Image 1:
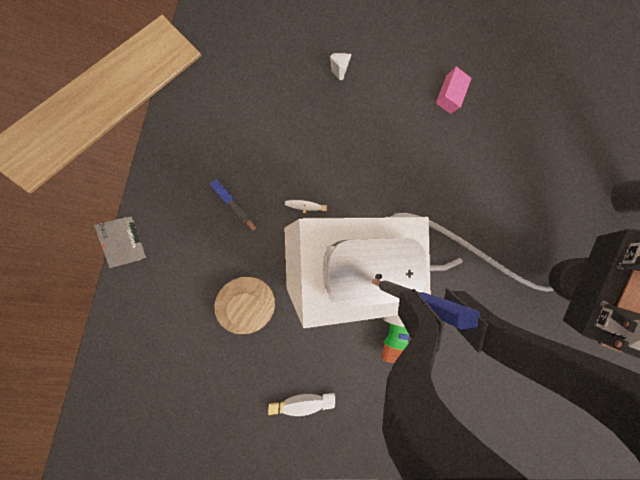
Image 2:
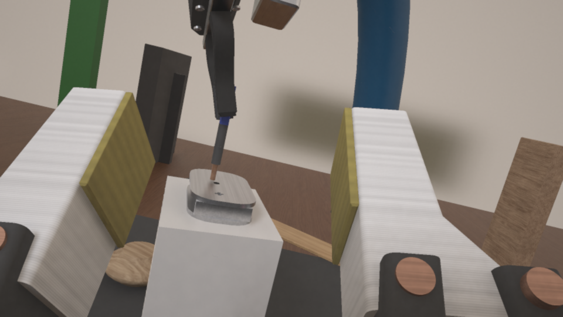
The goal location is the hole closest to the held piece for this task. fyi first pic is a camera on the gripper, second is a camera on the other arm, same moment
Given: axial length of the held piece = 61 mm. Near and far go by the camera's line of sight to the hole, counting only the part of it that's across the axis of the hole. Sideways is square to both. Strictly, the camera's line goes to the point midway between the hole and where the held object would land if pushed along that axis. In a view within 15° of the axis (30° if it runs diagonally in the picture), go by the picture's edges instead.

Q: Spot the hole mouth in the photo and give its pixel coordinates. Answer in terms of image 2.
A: [216, 183]

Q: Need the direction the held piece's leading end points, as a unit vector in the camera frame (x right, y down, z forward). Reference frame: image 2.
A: [-0.22, 0.96, 0.17]

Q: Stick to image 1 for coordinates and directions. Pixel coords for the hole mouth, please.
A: [378, 276]

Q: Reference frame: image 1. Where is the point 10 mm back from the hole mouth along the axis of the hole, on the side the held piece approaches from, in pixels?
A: [387, 279]

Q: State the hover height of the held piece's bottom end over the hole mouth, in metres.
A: 0.0012 m

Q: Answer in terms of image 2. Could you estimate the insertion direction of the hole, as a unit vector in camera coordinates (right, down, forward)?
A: [-0.23, 0.96, 0.18]

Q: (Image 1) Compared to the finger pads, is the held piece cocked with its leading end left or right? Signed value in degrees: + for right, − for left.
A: -13

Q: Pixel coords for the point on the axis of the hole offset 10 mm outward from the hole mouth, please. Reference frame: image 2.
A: [219, 168]

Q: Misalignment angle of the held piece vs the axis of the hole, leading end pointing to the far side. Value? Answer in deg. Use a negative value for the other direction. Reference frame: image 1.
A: 1

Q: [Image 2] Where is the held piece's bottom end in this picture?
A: [212, 179]

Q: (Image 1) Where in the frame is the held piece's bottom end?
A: [375, 281]

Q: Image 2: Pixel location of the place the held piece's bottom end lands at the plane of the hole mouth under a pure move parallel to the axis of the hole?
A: [212, 181]

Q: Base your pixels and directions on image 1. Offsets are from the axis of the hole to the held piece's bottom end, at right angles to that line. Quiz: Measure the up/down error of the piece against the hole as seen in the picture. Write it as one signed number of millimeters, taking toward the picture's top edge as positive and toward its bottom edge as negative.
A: -3.7 mm

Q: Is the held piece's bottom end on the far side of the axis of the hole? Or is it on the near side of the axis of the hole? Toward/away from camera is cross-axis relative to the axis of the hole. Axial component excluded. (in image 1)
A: Near side

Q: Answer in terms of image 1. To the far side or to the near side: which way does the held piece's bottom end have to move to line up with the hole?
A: Far side

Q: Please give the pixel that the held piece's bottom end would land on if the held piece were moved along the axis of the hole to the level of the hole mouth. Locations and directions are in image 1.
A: [374, 281]

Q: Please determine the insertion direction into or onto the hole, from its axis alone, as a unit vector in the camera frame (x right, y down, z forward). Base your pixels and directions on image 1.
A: [-0.24, 0.00, 0.97]

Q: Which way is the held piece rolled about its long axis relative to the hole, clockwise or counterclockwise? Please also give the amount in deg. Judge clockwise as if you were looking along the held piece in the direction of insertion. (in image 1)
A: Unclear from this view: somewhere between 13 degrees clockwise and 21 degrees counterclockwise. A closer look or another angle would help.

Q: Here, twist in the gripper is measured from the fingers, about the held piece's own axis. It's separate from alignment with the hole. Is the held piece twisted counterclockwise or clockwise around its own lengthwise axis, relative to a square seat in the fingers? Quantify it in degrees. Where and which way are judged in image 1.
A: Unclear from this view: probably between 6 degrees clockwise and 29 degrees counterclockwise. A closer look or another angle would help.

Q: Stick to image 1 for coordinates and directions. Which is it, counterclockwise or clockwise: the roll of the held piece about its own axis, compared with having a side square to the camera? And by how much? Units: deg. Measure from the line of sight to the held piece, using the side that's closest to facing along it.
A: Unclear from this view: somewhere between 5 degrees counterclockwise and 39 degrees counterclockwise. A closer look or another angle would help.

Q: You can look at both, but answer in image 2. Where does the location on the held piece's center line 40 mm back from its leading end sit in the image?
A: [224, 119]

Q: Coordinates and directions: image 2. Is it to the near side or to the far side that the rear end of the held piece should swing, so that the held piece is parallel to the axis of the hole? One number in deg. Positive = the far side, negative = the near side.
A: -1
